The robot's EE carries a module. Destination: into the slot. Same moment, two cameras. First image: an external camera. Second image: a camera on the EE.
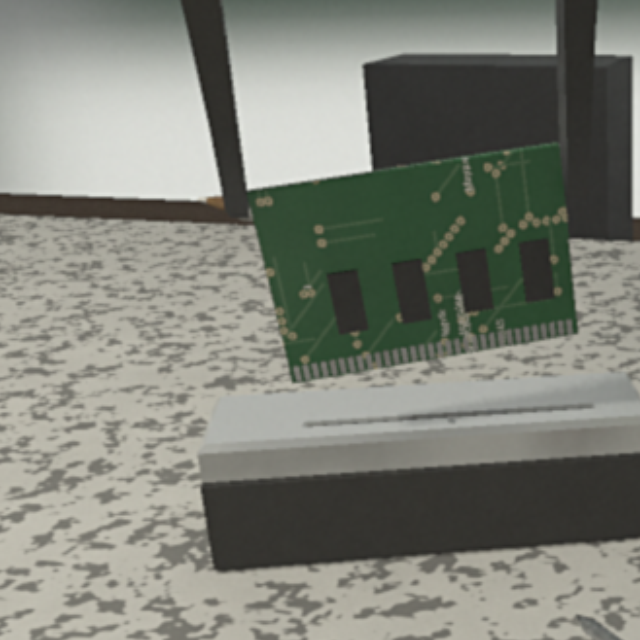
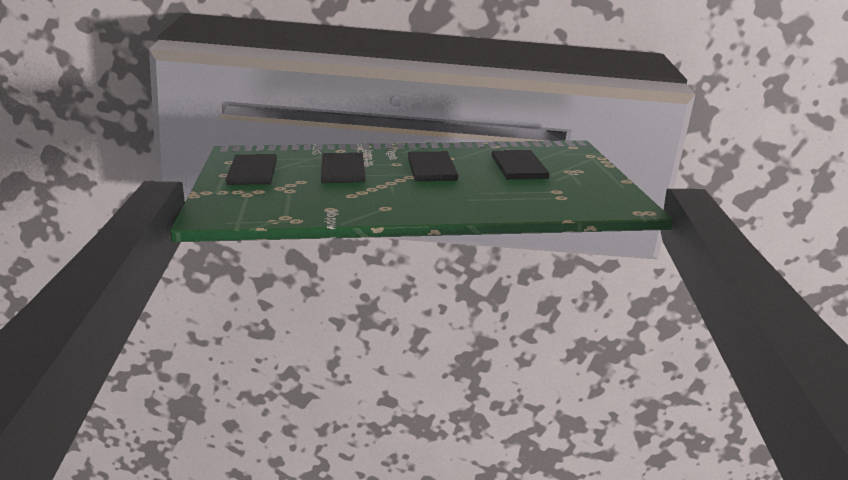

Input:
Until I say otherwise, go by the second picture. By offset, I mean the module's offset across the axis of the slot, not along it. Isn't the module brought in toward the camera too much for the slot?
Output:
Yes

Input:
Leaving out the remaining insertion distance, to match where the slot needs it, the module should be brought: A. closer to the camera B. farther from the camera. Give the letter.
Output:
B

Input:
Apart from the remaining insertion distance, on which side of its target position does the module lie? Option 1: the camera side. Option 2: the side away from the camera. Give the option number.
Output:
1

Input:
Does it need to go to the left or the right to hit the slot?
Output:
left

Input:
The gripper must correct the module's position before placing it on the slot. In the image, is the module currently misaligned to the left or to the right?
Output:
To the right

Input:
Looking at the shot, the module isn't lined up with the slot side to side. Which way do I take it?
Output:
Left

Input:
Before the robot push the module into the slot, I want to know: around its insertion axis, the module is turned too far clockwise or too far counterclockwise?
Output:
Too far counterclockwise

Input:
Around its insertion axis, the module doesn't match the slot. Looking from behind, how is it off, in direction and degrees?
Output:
Counter-clockwise by 4.0°

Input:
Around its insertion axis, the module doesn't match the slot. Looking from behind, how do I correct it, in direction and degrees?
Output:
Clockwise by 4.0°

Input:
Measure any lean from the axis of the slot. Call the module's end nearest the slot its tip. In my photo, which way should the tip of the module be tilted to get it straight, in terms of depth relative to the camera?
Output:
Toward the camera

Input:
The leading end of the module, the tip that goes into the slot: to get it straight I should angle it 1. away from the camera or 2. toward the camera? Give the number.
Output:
2

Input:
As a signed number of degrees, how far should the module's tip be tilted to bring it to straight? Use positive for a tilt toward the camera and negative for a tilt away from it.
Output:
+6.5°

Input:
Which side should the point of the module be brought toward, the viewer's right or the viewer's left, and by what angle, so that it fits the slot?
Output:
The viewer's right, 5.1°
